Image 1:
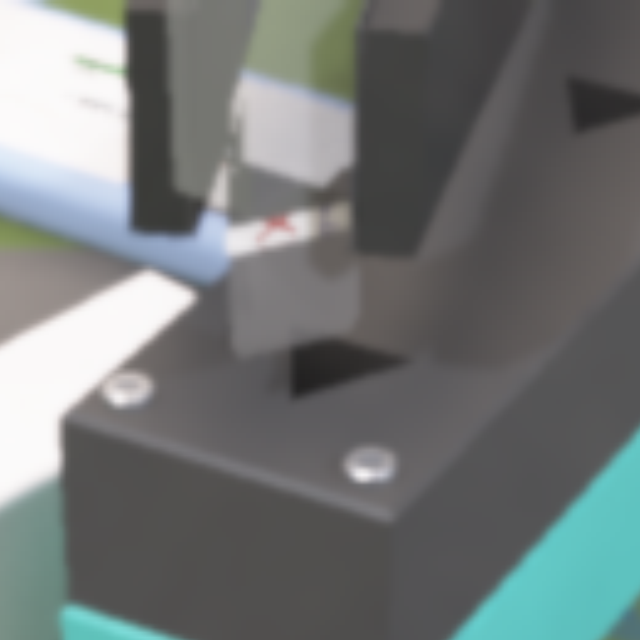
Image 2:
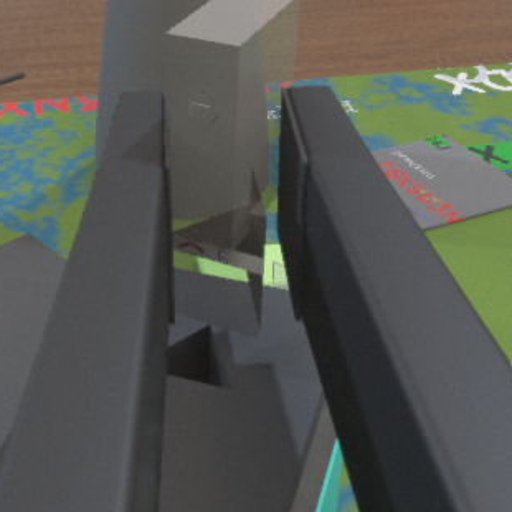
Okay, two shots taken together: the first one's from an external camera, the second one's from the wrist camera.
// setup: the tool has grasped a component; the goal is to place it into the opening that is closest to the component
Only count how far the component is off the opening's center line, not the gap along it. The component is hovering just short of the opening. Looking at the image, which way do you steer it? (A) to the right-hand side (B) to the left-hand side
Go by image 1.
A

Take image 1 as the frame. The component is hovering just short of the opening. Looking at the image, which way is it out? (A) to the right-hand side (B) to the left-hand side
B

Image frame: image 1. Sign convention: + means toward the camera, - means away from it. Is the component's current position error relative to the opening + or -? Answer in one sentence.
The error is +.

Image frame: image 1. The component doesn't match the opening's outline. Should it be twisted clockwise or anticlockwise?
anticlockwise

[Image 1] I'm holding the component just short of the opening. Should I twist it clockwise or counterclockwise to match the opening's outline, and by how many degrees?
Counterclockwise, 7 degrees.
